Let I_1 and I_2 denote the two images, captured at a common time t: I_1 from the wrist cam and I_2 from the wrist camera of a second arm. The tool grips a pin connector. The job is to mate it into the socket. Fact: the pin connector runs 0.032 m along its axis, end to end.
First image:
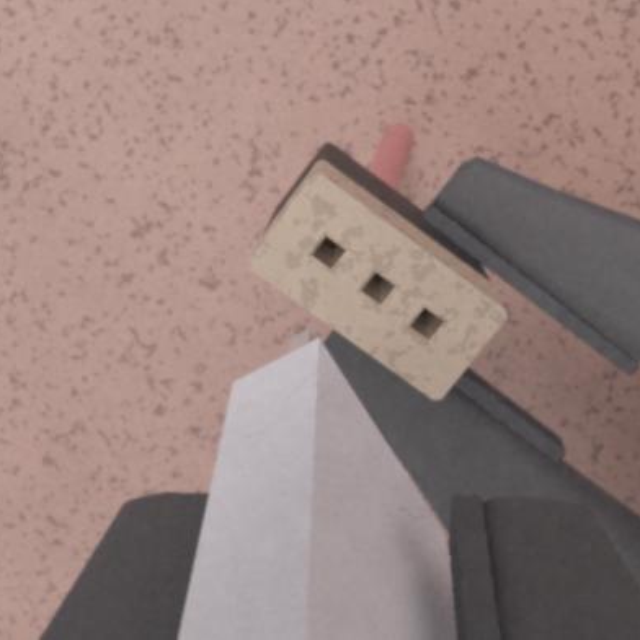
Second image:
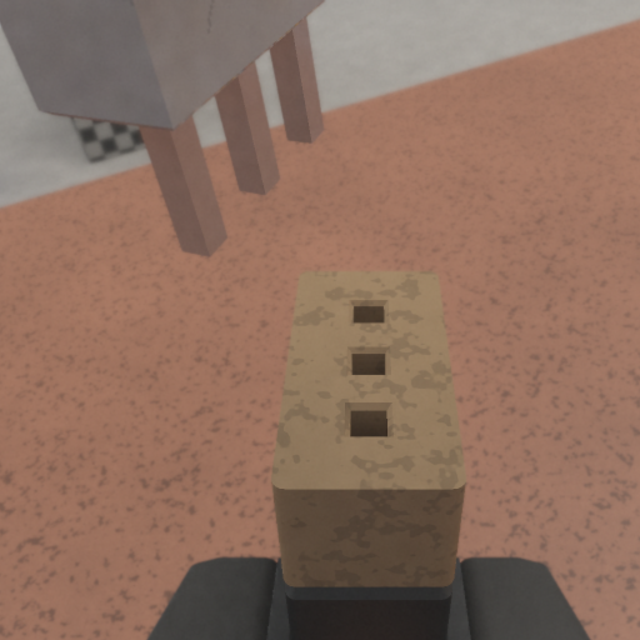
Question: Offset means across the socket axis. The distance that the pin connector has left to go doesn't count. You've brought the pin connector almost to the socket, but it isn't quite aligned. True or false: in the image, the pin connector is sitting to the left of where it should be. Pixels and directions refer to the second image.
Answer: True
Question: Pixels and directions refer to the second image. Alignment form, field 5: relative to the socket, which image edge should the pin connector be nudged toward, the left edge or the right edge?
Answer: Right edge
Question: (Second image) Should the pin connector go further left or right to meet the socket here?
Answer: right
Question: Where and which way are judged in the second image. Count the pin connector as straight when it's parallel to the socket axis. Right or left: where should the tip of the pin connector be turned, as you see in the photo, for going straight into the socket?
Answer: left
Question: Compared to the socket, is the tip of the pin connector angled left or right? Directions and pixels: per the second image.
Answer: Right.
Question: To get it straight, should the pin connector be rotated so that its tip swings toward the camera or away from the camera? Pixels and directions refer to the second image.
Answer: Toward the camera
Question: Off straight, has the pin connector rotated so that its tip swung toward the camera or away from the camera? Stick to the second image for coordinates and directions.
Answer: Away from the camera
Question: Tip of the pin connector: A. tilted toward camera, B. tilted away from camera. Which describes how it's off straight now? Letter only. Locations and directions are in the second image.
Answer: B
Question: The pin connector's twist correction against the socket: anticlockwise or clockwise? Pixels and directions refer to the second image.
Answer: The twist correction is anticlockwise.
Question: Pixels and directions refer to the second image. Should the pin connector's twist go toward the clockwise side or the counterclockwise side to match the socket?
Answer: counterclockwise
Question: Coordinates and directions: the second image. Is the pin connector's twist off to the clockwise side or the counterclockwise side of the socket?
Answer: clockwise
